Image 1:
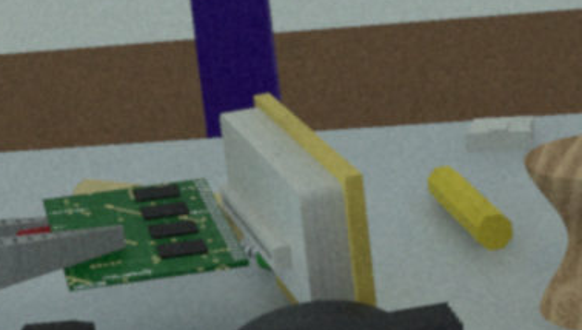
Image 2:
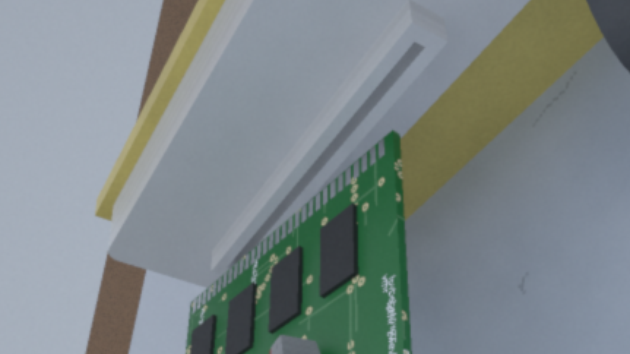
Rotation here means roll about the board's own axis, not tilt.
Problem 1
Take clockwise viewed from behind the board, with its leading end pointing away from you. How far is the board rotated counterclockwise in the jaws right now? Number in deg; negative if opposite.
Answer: -16

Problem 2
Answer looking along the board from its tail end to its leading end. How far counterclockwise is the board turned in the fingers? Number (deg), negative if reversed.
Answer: -16

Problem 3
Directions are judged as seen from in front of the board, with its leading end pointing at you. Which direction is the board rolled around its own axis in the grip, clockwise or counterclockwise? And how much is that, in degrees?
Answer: 16° counterclockwise

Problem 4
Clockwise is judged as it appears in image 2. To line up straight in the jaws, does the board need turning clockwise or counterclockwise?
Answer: Counterclockwise
